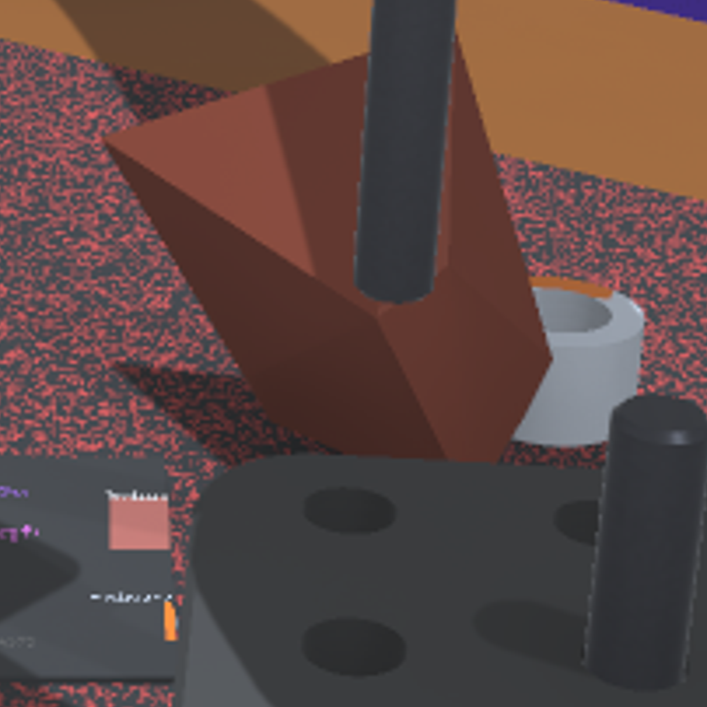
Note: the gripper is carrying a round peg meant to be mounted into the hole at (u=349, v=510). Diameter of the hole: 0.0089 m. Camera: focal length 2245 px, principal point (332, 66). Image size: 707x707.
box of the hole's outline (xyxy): [301, 487, 397, 534]
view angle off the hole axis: 62 degrees
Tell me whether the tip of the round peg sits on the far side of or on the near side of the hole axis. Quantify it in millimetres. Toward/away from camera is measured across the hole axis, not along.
25.5 mm to the far side
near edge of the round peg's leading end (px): (392, 303)
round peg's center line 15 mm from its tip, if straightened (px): (403, 151)
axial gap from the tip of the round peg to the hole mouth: 11.6 mm
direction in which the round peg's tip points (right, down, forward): [-0.06, 0.95, 0.29]
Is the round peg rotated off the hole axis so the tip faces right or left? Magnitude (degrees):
0 degrees
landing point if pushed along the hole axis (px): (384, 394)
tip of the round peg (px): (392, 290)
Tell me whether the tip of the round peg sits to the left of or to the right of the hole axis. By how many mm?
2.6 mm right
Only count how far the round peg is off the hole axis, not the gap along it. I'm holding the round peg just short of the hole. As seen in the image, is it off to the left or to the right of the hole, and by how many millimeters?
To the right, 2.6 mm
